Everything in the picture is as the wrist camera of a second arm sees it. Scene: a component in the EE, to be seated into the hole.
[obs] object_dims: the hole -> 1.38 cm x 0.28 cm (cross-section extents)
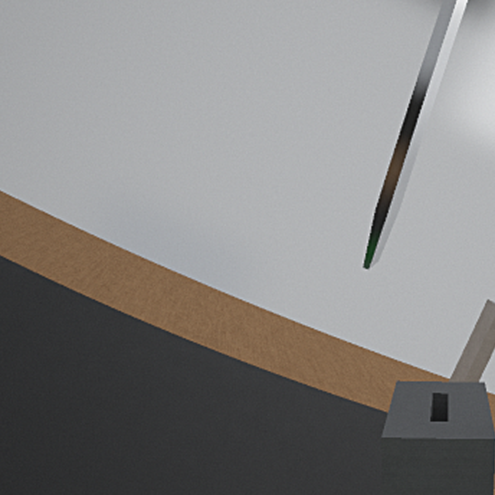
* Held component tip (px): (371, 264)
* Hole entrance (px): (439, 406)
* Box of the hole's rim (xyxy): [430, 393, 448, 421]
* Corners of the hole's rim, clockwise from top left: (432, 393), (448, 393), (448, 421), (430, 421)
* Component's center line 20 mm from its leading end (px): (414, 127)
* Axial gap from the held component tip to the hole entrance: 24 mm
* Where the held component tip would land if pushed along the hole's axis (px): (372, 427)
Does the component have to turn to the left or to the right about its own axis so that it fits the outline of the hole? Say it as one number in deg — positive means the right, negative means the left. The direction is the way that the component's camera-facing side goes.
2.5
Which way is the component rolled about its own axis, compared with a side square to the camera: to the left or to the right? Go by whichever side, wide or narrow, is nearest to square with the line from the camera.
Left
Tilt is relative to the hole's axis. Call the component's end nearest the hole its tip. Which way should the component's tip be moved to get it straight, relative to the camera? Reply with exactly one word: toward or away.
toward
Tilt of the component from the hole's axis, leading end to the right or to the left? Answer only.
Left
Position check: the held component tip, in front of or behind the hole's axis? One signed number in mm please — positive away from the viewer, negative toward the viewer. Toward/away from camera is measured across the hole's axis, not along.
-9
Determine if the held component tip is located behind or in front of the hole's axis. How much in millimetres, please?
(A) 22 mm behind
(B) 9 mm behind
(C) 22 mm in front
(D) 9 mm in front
D
